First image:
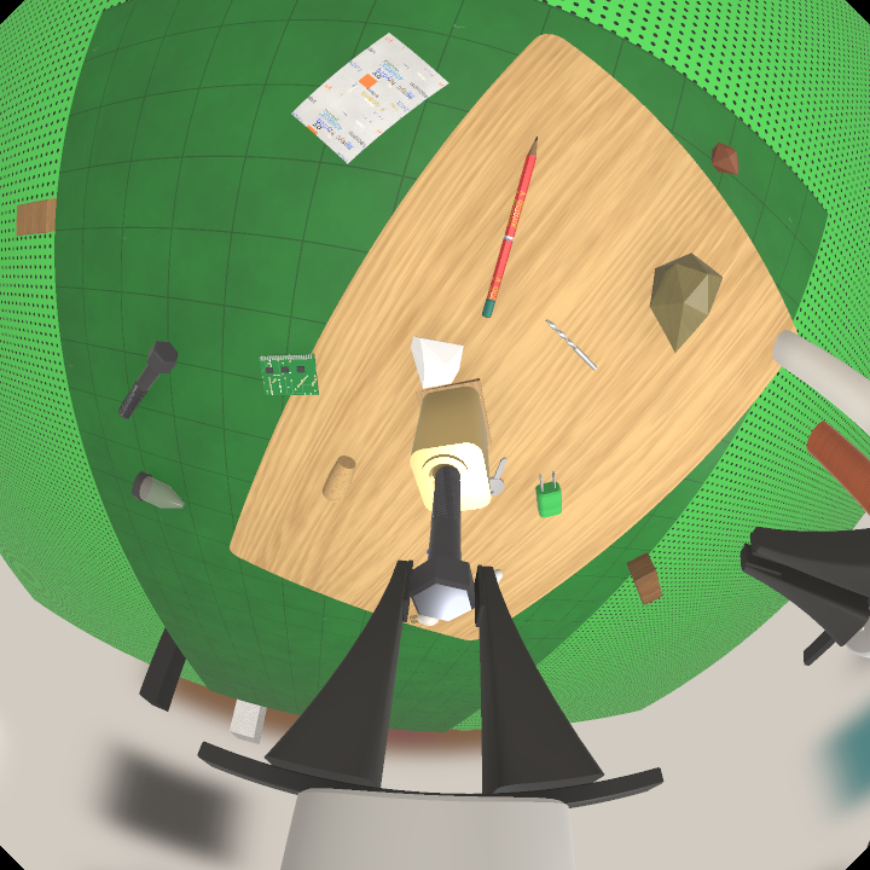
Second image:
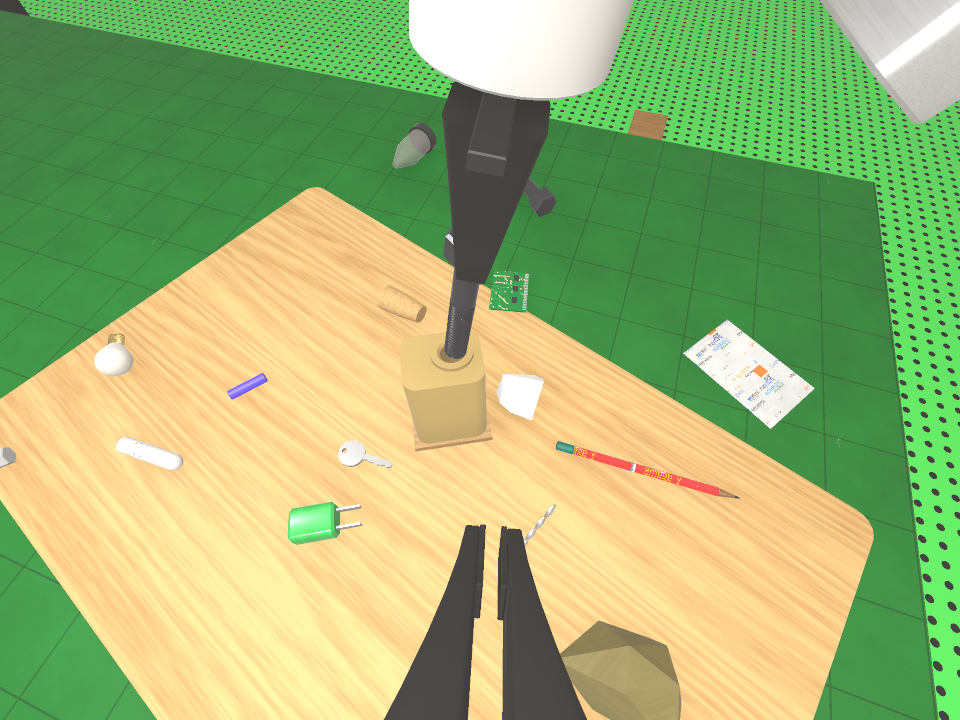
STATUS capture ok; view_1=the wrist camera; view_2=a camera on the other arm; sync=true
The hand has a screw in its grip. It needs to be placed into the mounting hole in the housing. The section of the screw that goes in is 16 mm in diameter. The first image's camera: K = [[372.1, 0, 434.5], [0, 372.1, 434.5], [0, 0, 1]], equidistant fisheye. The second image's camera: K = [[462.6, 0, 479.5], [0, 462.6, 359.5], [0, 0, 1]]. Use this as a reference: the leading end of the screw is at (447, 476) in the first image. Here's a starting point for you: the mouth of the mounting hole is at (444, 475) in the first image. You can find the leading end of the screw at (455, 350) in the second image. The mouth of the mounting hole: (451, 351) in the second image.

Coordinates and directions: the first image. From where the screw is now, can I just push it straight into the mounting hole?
Not yet. Tilt the screw's rear end 9° farther from the camera, pivoting on its tip. Move the screw 1.9 mm left and 3.3 mm farther from the camera. Then push it straight in.

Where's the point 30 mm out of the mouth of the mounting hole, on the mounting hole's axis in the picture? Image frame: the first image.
(442, 508)

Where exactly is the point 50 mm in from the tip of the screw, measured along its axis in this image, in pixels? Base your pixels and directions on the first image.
(445, 525)

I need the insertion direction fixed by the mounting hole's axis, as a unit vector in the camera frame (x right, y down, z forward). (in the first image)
[0.07, -0.55, 0.83]

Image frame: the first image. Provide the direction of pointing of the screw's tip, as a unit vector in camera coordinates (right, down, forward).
[0.05, -0.41, 0.91]

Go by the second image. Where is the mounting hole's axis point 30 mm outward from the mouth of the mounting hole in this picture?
(448, 322)

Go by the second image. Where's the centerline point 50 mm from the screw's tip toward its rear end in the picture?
(462, 302)

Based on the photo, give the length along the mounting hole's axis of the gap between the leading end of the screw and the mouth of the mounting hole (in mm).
3.9 mm

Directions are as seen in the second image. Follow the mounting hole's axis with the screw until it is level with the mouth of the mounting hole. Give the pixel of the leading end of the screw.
(455, 353)

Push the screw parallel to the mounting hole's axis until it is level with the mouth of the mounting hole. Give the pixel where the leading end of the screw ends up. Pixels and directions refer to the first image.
(448, 472)

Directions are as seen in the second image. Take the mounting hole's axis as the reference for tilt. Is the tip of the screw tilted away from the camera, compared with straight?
Yes

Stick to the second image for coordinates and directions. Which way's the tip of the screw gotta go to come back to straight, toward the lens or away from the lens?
Toward
